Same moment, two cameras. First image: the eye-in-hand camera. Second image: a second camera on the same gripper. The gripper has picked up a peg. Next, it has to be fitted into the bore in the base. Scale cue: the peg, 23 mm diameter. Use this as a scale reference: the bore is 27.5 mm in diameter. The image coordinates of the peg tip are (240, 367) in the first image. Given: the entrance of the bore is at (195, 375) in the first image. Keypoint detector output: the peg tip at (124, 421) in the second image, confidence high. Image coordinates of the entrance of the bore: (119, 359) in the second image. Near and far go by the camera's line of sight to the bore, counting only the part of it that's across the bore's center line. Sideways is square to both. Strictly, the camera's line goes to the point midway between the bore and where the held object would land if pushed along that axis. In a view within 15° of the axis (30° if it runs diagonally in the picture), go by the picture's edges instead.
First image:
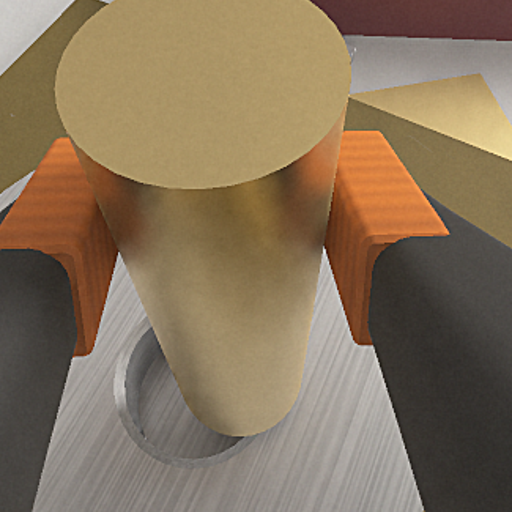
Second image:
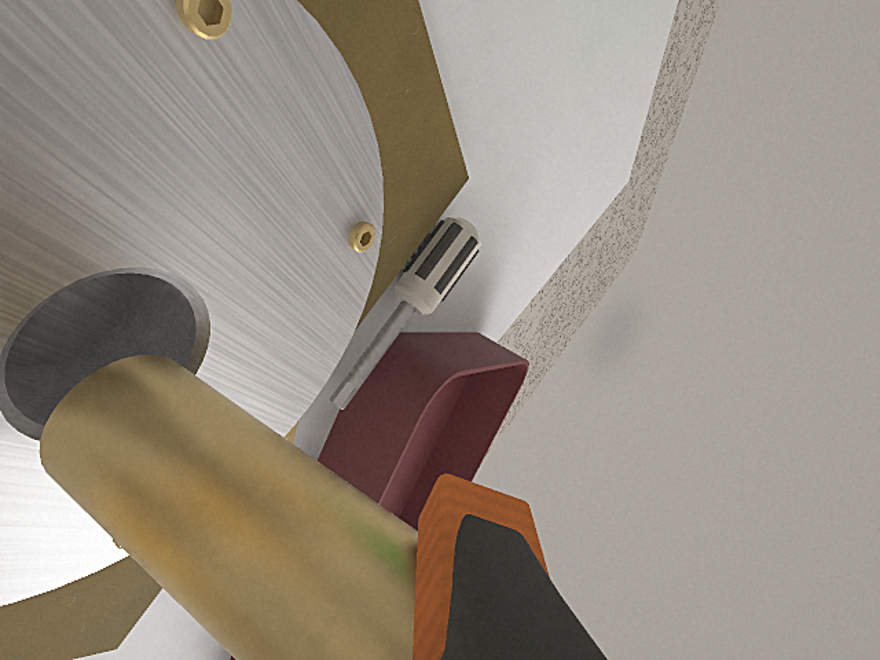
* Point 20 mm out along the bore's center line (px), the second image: (195, 429)

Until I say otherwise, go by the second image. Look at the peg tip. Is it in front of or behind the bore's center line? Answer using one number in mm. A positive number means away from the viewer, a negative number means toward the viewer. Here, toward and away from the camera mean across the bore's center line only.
+6
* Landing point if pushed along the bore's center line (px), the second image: (108, 405)

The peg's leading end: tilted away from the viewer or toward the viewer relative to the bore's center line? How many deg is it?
0.0°
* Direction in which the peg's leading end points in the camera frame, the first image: [0.03, 0.62, 0.78]

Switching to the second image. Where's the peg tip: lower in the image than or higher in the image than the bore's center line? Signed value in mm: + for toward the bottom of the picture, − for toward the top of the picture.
+6

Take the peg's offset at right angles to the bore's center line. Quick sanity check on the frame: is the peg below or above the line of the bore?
Below
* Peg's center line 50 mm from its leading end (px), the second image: (376, 628)
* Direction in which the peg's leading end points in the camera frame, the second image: [-0.83, -0.42, 0.38]
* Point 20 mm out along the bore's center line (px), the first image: (189, 347)
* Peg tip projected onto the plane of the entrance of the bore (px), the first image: (240, 373)
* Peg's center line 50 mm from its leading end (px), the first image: (224, 241)

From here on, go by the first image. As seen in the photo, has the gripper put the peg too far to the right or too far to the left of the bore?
It has put it too far to the right.
